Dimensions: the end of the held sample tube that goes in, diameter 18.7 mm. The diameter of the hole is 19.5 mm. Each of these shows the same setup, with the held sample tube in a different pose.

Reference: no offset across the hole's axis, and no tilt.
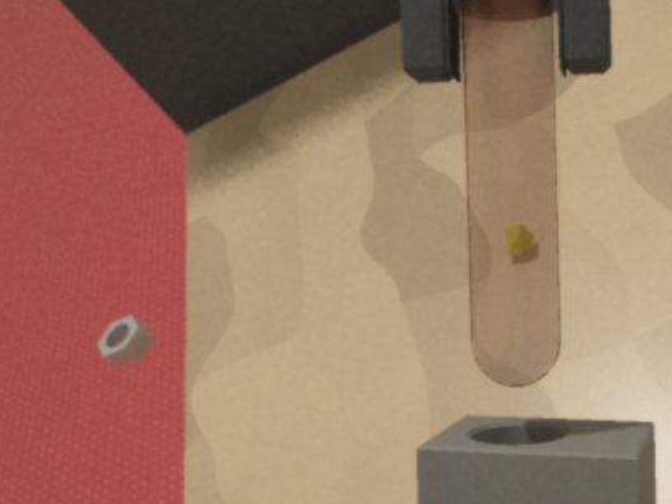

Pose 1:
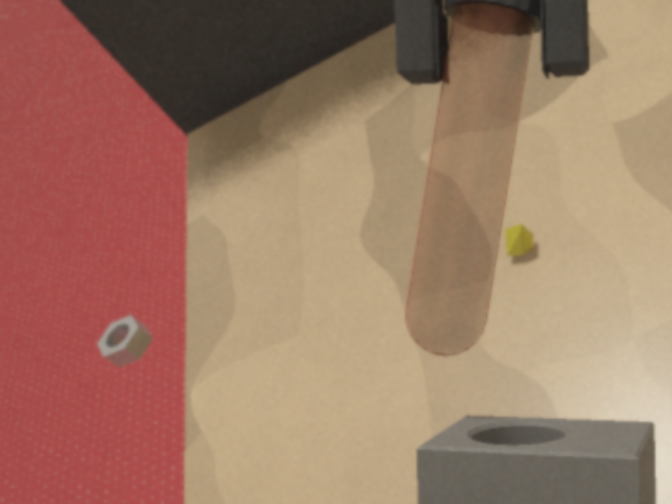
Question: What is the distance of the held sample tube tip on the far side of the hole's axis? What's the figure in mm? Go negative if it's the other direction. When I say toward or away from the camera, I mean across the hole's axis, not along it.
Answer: 17.3
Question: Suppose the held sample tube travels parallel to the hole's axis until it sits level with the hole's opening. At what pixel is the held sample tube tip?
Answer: (441, 417)
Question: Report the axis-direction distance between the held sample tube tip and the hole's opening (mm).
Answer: 14.2
